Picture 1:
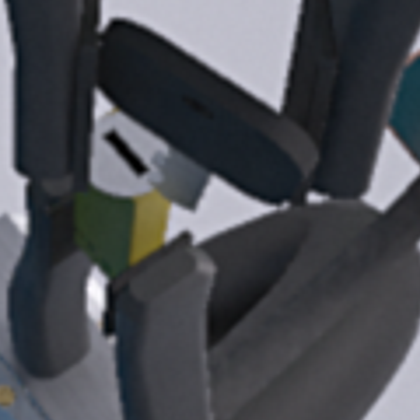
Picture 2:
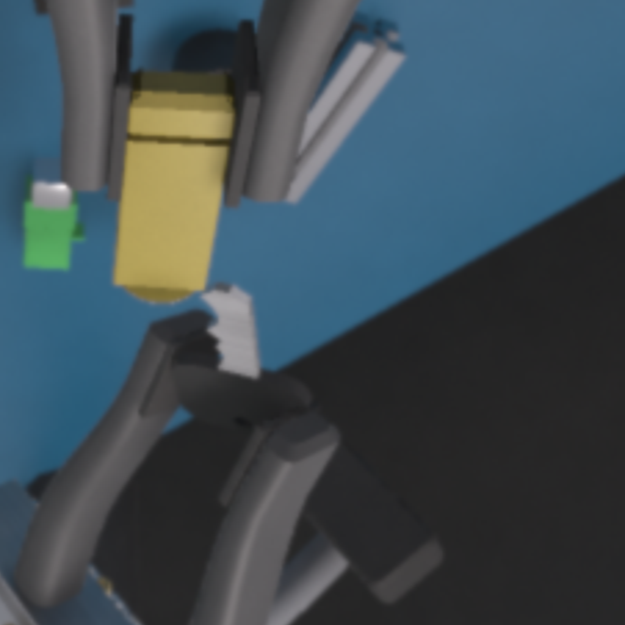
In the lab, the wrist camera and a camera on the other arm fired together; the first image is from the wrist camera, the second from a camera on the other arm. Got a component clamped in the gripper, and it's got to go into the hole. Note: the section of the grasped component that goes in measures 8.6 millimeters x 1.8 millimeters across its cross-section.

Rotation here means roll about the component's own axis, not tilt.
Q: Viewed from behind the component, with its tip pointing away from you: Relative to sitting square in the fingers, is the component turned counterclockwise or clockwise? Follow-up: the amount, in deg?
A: clockwise, 31 degrees
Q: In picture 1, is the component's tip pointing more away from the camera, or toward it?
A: away
